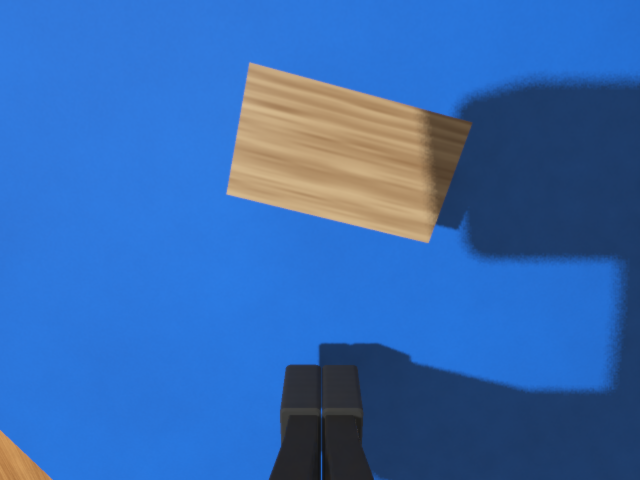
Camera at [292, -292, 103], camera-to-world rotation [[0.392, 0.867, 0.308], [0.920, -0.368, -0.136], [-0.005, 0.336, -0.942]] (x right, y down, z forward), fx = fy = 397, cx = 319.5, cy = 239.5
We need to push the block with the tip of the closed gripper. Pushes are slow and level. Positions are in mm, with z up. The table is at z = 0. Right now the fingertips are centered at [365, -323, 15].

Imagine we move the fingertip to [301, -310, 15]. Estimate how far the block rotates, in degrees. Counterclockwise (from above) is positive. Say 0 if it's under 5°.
-38
